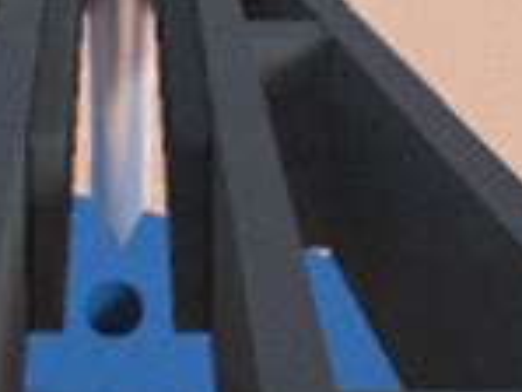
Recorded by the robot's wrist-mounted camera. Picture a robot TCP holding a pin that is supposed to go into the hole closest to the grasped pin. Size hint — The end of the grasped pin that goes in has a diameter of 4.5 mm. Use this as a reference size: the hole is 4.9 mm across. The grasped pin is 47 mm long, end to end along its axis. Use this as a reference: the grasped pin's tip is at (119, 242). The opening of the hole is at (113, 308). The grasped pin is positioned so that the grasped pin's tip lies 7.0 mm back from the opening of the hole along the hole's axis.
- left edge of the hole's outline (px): (83, 308)
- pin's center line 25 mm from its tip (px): (119, 46)
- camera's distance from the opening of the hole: 13.3 cm
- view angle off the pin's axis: 30°
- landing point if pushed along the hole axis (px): (119, 288)
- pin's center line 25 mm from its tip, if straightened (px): (119, 46)

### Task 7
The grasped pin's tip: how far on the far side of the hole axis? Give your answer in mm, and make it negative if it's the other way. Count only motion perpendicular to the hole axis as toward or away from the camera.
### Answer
2

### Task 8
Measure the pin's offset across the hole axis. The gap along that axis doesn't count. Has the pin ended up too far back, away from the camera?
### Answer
Yes
